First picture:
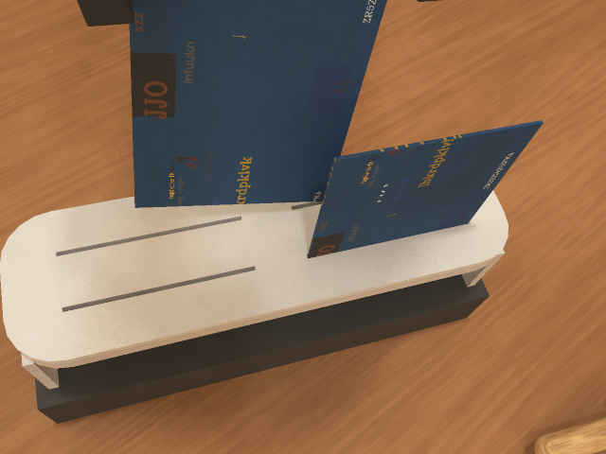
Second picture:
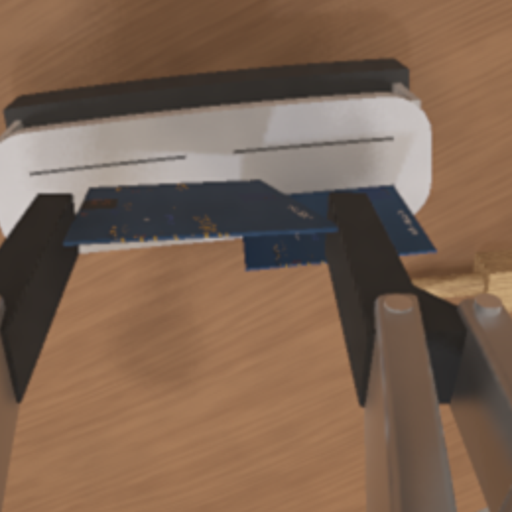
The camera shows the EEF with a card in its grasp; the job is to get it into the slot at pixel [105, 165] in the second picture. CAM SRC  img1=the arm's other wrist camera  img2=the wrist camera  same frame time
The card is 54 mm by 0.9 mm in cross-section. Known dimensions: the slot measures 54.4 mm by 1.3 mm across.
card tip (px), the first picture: [234, 203]
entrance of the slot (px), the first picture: [152, 235]
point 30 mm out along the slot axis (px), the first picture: [138, 181]
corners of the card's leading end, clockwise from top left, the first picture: [140, 205], [321, 199], [322, 201], [140, 208]
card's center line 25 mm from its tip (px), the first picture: [245, 133]
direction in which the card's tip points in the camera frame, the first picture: [-0.18, 0.67, 0.72]
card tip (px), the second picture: [175, 184]
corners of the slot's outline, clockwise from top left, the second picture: [31, 172], [182, 155], [183, 159], [32, 175]
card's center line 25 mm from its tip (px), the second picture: [181, 194]
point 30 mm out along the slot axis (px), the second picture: [91, 198]
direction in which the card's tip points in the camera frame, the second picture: [-0.15, -0.19, 0.97]
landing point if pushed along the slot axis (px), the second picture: [177, 167]
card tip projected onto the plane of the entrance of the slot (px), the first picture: [234, 229]
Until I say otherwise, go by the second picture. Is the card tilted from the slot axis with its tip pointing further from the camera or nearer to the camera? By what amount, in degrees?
15° further
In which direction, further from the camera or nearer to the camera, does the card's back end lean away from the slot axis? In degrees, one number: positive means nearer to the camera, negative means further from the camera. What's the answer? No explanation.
15
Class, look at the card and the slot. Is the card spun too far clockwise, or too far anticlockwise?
clockwise
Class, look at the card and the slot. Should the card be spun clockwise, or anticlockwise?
anticlockwise
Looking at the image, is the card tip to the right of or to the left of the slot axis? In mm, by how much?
23 mm right
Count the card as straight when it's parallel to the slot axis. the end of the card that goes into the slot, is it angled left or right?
left
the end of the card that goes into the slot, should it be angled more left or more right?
right
